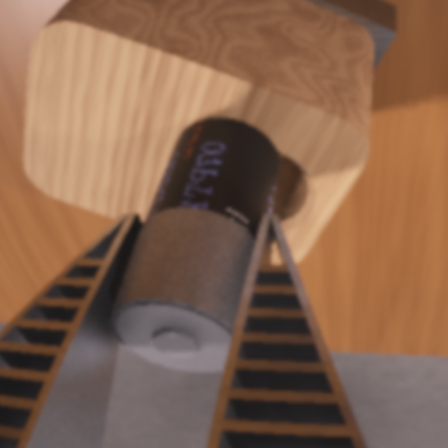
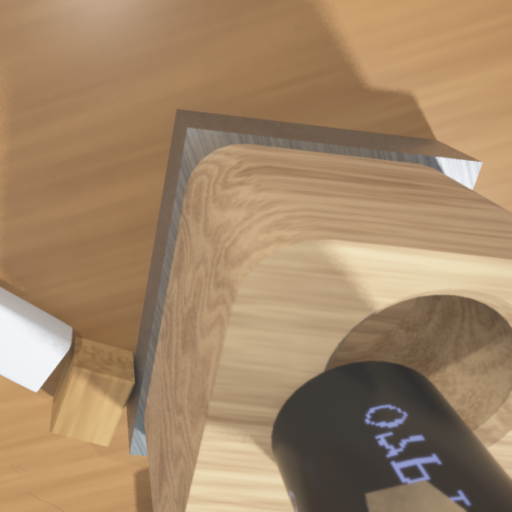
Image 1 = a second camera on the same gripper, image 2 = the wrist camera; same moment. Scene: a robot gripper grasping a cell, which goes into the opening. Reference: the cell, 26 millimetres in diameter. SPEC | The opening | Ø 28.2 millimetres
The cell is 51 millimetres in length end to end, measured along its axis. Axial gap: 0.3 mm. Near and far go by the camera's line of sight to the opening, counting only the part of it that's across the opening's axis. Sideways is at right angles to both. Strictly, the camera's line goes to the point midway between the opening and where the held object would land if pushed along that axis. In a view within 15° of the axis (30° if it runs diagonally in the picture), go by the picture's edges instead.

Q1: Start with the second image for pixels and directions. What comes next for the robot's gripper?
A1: Shift the cell 12.4 mm to the right and 0.9 mm toward the viewer. Then push it straight in.
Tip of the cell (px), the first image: (227, 158)
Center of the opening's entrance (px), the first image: (252, 192)
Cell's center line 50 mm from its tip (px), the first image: (175, 340)
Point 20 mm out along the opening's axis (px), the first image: (238, 254)
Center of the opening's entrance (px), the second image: (429, 385)
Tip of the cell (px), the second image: (357, 430)
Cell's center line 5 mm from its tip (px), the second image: (371, 456)
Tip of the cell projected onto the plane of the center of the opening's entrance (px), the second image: (356, 429)
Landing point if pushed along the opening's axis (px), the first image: (227, 158)

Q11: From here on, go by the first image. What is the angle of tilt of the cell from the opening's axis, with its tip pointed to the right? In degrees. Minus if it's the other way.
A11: 1
